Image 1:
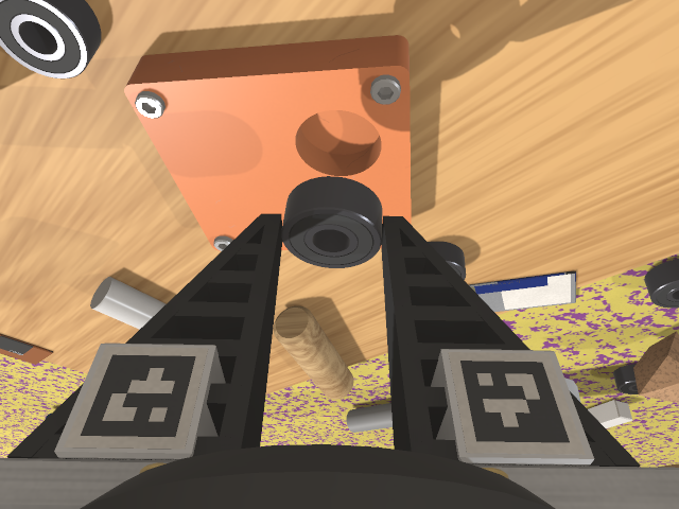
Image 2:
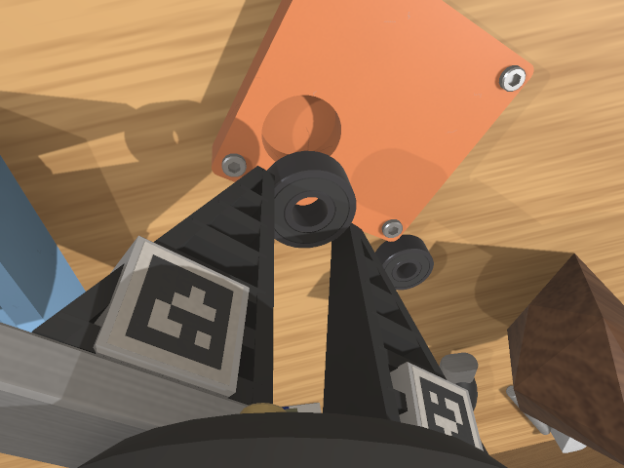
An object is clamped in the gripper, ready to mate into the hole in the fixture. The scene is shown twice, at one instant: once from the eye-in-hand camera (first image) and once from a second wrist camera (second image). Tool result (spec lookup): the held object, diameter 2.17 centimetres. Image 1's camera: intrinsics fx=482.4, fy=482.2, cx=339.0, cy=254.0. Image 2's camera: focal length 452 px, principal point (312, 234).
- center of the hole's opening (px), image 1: (338, 145)
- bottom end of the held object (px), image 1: (334, 210)
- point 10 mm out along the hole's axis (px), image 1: (335, 172)
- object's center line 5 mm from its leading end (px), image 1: (332, 227)
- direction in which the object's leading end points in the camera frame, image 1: [0.07, -0.81, 0.58]
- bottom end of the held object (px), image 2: (304, 191)
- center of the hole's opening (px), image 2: (301, 134)
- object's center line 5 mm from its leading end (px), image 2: (307, 202)
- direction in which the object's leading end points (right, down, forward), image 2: [-0.15, -0.62, 0.77]
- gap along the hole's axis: 25 mm
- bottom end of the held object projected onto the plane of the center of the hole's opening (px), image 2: (291, 142)
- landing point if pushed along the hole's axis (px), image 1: (342, 135)

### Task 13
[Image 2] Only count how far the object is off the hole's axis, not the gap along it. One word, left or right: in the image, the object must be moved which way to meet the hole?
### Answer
right

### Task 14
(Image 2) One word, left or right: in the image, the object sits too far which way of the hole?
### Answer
left

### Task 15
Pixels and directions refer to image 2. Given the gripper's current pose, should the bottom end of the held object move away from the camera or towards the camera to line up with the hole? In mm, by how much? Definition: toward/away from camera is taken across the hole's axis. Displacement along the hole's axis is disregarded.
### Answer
towards, 2 mm

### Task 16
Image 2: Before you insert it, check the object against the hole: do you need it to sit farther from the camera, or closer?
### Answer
Closer

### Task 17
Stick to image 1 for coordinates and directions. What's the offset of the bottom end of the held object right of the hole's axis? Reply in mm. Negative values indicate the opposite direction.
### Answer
1
